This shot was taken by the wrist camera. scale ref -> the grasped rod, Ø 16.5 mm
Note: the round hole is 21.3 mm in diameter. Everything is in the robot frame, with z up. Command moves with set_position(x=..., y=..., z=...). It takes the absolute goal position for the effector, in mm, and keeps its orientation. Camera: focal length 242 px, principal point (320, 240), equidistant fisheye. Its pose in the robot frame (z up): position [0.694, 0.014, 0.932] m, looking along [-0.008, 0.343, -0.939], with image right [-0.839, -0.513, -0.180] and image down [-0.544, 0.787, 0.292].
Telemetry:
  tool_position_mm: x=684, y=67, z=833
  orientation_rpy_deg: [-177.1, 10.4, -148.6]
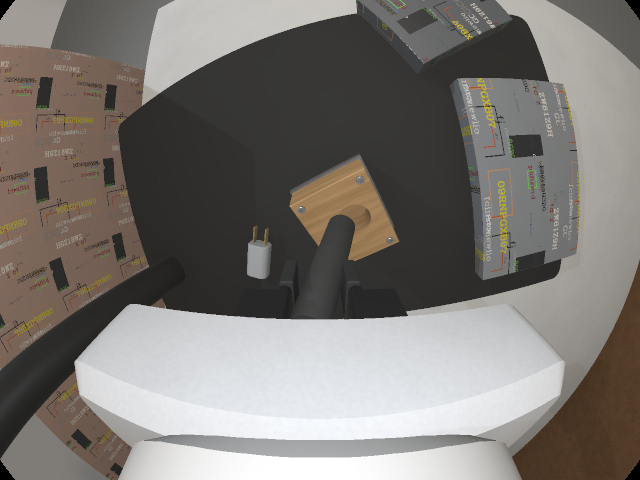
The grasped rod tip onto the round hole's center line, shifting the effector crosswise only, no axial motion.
set_position(x=676, y=63, z=831)

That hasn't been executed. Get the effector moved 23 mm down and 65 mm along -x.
set_position(x=619, y=67, z=810)
